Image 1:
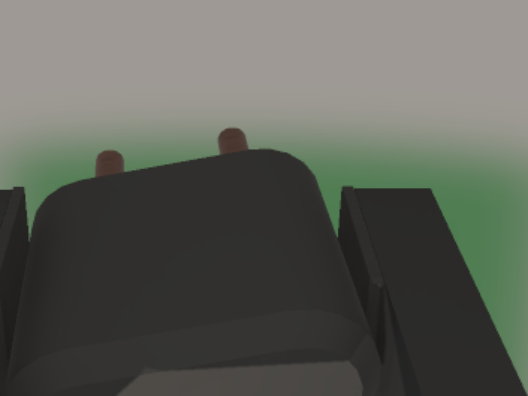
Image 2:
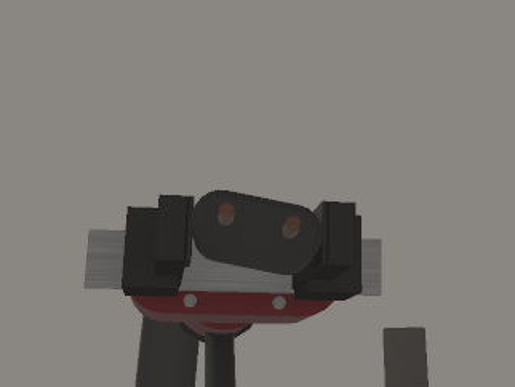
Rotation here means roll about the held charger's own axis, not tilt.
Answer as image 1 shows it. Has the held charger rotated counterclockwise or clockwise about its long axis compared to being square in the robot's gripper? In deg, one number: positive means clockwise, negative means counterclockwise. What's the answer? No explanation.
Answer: -10

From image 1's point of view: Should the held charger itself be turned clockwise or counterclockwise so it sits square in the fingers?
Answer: clockwise

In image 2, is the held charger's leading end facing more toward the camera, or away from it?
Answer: toward

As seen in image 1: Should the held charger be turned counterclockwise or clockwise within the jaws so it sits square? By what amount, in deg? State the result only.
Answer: clockwise, 10°

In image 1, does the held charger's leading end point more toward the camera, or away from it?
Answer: away

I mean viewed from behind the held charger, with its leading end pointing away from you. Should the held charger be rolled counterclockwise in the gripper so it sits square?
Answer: no
